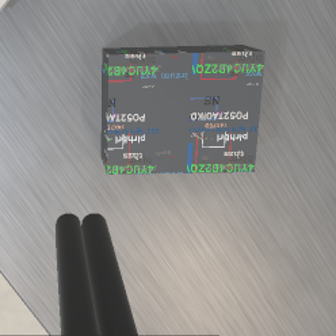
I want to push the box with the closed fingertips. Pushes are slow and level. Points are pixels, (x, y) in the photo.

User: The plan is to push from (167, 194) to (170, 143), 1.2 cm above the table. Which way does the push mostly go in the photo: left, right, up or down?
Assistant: up

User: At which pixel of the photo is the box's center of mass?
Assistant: (176, 108)

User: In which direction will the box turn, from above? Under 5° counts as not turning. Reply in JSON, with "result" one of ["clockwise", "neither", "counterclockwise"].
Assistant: {"result": "neither"}
